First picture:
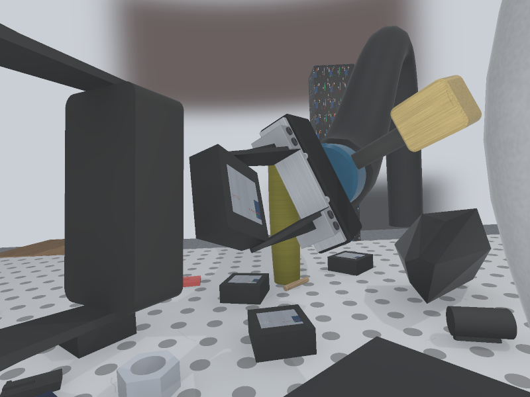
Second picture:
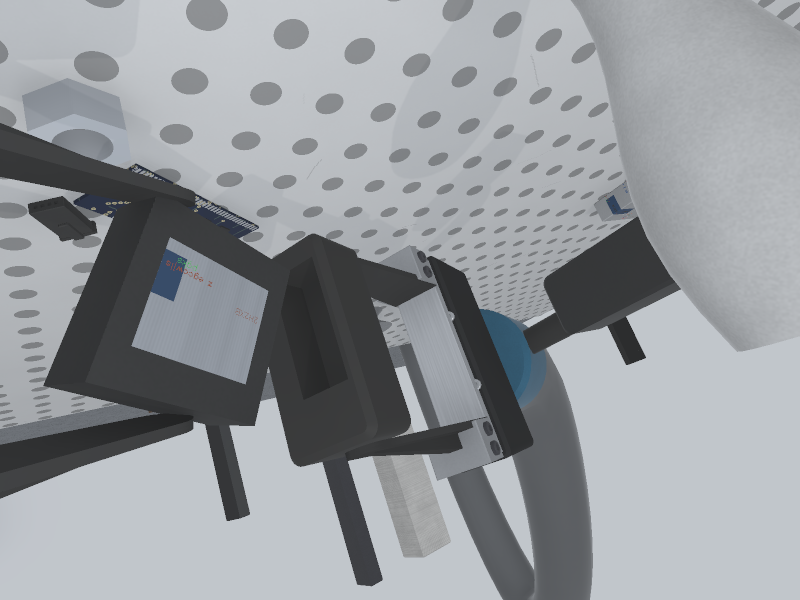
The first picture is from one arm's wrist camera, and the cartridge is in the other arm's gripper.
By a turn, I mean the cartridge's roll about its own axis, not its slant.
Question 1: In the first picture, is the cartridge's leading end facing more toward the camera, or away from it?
toward
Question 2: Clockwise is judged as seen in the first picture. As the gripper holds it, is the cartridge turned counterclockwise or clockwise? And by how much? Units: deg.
clockwise, 8°
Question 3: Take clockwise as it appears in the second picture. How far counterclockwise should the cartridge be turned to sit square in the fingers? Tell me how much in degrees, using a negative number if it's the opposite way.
-8
